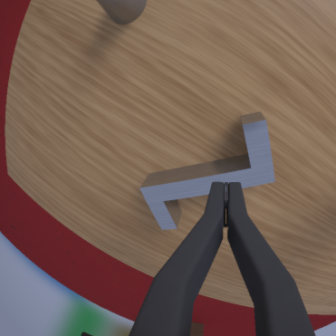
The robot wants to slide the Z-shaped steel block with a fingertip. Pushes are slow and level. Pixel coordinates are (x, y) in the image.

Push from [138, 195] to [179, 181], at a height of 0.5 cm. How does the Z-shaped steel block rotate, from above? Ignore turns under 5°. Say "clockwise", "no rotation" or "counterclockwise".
no rotation

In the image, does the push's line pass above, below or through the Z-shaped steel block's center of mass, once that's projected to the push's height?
Through it

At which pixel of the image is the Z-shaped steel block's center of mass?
[205, 178]

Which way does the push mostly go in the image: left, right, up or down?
right
